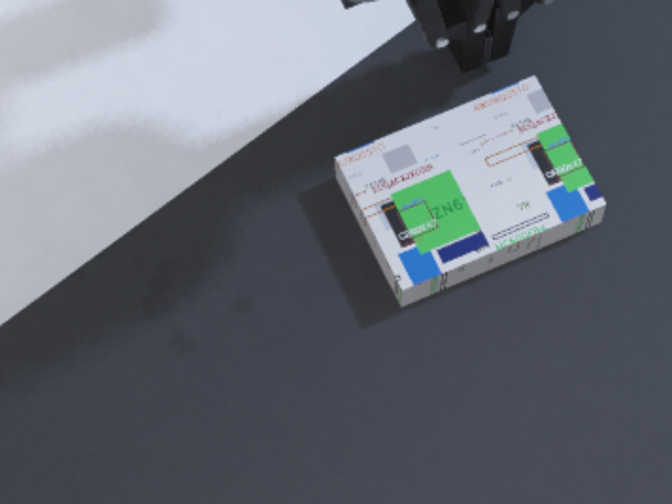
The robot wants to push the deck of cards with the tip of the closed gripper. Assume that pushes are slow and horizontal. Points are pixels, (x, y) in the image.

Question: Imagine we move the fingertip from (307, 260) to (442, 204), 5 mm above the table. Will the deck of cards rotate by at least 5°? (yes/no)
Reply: no
